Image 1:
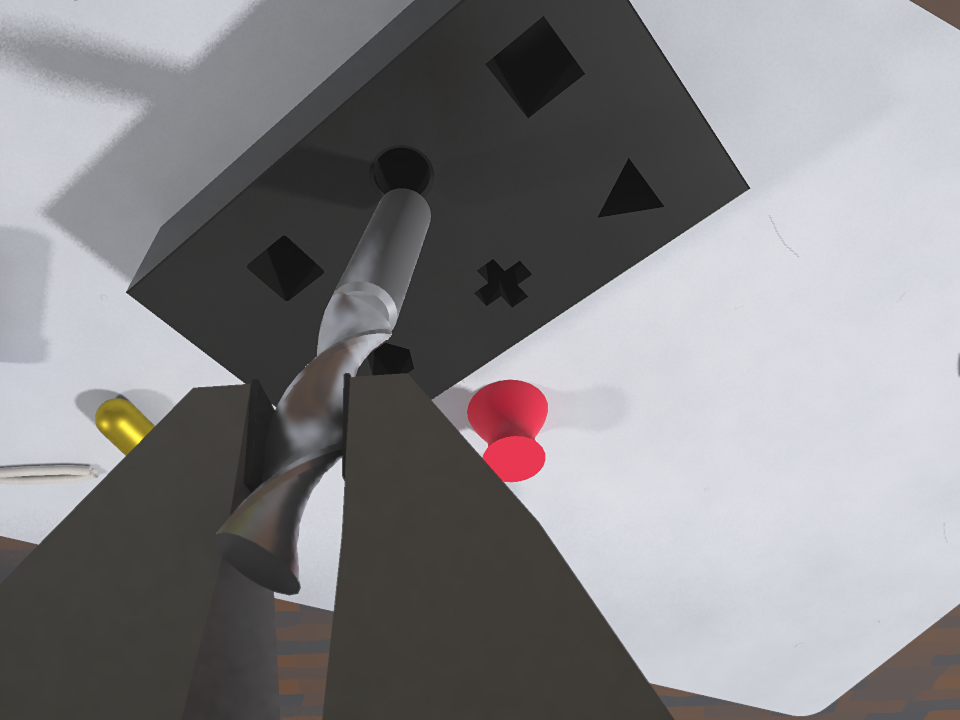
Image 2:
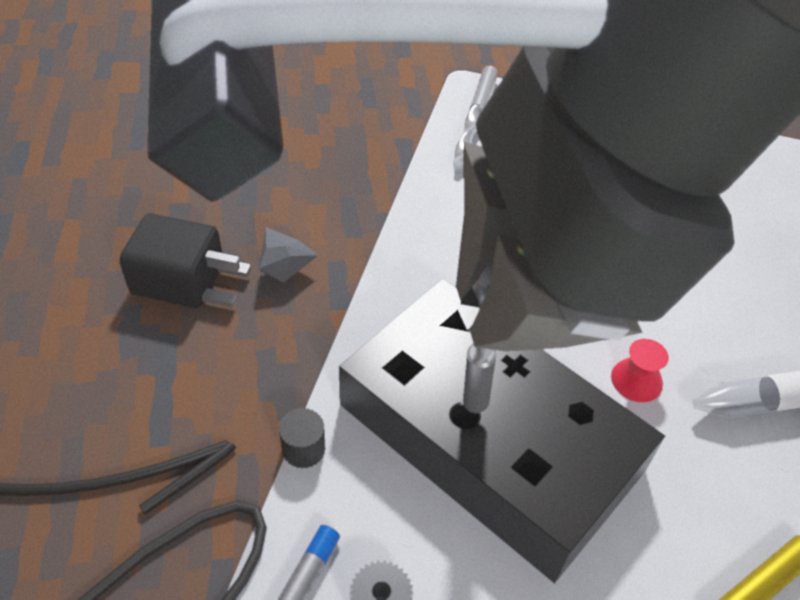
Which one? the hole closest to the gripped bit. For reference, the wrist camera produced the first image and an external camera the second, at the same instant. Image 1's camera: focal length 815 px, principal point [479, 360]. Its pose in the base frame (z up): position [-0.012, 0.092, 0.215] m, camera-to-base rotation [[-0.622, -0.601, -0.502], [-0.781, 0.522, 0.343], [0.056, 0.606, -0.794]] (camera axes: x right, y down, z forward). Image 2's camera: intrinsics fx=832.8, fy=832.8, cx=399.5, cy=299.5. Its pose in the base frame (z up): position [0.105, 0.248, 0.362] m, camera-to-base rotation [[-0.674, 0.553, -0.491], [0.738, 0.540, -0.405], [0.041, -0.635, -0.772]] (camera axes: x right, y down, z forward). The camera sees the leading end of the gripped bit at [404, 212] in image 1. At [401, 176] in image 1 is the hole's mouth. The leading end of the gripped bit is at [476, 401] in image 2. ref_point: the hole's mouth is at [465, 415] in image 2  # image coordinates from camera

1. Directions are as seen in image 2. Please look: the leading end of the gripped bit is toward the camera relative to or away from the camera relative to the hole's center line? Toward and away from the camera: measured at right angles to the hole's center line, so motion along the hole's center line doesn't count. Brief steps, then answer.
Image 2: leading end at [476, 401], hole at [465, 415]
Image 1: leading end at [404, 212], hole at [401, 176]
Let g be the gap along the axis, d the offset away from image 2's camera, and s the offset to the right in image 2
s ≈ 3.6 mm
In image 2 it looks 6.8 mm out along the axis: 0.53 g + 0.85 d - 0.01 s = 6.8
In image 1 it looks 1.0 mm across the axis (right is positive): 0.96 d - 0.27 s = 1.0
Solving: g = 9.6 mm, d = 2.1 mm
Answer: Away
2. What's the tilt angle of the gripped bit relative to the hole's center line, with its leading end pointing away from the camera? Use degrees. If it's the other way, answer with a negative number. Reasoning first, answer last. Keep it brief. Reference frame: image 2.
If it were straight, the gripped bit would be seen about 33° from end-on
It's seen about 24° from end-on
Its tail end leans 33 - 24 = 9° toward the camera, so its leading end points away from the camera
Answer: 9
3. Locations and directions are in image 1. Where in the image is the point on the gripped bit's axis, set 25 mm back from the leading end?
[384, 261]
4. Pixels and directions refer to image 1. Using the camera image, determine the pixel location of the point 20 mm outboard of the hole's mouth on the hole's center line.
[399, 218]
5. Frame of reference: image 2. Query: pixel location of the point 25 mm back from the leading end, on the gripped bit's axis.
[478, 376]
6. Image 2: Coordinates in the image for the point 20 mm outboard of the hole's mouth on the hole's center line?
[469, 390]
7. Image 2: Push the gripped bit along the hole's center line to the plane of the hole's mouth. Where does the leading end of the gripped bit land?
[473, 413]
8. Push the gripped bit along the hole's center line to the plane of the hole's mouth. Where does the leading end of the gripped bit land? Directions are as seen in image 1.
[405, 192]
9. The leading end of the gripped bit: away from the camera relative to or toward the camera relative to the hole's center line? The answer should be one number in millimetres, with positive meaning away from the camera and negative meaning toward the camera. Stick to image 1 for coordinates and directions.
4.0
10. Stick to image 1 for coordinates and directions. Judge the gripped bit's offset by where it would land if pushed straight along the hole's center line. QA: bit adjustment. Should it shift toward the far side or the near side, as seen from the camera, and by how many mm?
Near side, 4.0 mm
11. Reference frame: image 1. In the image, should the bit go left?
Yes
